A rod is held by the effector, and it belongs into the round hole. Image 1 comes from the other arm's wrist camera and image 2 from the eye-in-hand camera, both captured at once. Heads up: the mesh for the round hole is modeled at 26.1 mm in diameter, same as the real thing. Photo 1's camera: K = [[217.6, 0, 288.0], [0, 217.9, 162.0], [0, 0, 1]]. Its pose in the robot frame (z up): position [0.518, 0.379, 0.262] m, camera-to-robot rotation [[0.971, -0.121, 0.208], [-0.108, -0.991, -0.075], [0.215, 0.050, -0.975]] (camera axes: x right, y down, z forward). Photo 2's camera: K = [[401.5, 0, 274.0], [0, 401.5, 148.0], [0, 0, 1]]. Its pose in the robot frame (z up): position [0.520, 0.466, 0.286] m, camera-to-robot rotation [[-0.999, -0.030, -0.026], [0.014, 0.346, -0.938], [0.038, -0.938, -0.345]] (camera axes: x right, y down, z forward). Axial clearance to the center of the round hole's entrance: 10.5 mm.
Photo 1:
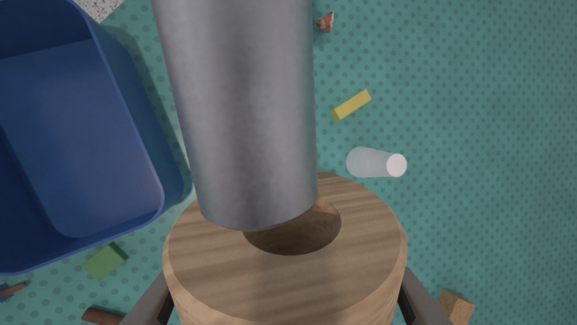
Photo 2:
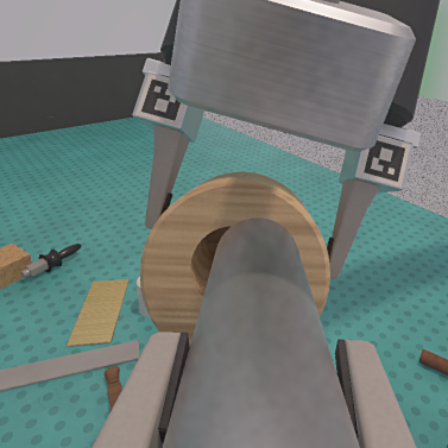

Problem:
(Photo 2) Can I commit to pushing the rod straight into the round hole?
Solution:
Not yet. Swing the rod's back end 2° to the left and 4° toward the viewer, pivoting on its tip. Move the rod 6.9 mm to the left and 7.7 mm away from the viewer. Then slide it straight in.

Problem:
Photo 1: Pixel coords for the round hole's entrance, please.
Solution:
[290, 217]

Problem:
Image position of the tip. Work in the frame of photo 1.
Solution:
[261, 201]

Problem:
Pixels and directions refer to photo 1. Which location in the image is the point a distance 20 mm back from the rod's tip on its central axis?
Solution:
[248, 103]

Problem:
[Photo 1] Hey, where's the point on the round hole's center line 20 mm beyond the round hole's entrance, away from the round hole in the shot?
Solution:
[288, 145]

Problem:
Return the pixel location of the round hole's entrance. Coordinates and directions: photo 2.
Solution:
[232, 267]

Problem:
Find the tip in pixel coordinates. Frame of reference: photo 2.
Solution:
[257, 256]

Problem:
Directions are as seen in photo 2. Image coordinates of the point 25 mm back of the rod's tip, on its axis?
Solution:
[257, 296]

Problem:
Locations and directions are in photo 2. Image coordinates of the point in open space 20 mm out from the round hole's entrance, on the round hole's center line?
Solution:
[226, 291]

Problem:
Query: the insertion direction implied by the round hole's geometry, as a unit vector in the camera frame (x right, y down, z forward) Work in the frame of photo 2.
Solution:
[-0.03, -0.02, 1.00]

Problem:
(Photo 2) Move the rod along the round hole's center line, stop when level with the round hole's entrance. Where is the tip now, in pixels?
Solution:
[257, 246]

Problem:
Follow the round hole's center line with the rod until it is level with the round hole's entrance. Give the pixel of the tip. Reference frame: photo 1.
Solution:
[265, 240]
